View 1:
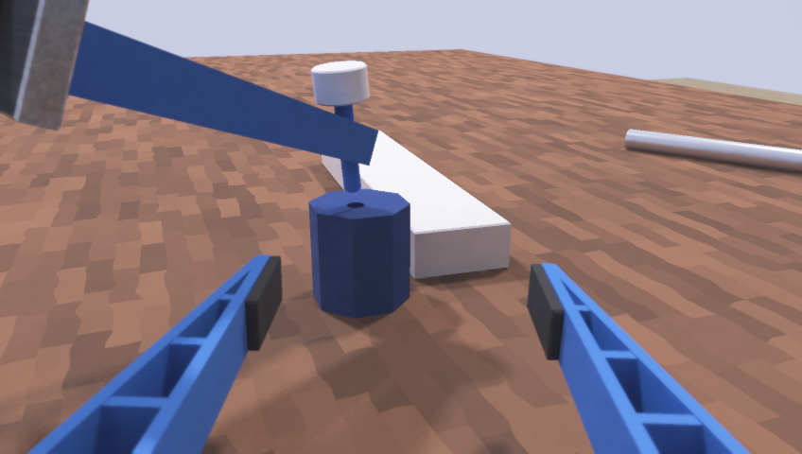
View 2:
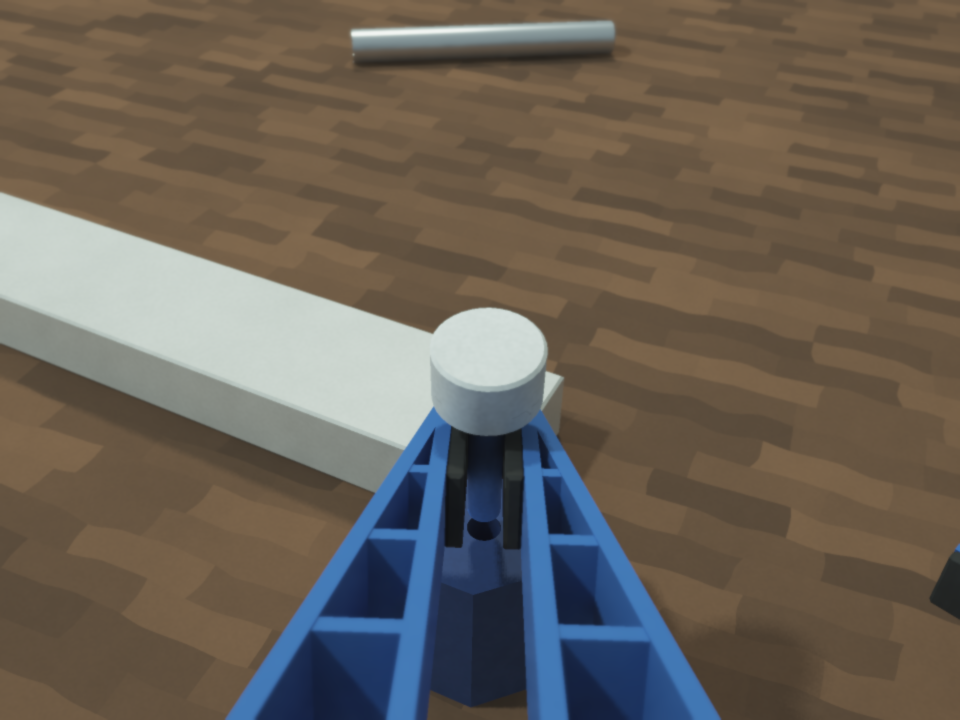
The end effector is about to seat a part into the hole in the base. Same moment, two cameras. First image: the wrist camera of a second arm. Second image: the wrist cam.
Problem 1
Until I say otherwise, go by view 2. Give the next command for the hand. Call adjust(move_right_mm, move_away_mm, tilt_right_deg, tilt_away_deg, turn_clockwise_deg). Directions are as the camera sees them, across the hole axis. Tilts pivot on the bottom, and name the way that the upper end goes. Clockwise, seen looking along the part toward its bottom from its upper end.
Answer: adjust(0.1, 0.8, 0, 6, 0)
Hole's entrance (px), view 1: [355, 205]
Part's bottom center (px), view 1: [353, 190]
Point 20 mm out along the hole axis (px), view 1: [354, 140]
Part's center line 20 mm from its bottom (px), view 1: [345, 125]
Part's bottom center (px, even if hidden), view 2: [483, 511]
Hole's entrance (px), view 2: [483, 527]
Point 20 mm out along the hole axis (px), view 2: [486, 438]
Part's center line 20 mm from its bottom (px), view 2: [486, 429]
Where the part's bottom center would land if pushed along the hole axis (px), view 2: [483, 531]
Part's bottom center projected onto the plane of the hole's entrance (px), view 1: [353, 205]
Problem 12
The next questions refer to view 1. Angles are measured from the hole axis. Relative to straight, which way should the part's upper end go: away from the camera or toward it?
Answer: Its upper end should go away from the camera.
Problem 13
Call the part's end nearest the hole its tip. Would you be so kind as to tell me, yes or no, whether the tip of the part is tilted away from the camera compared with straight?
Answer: Yes
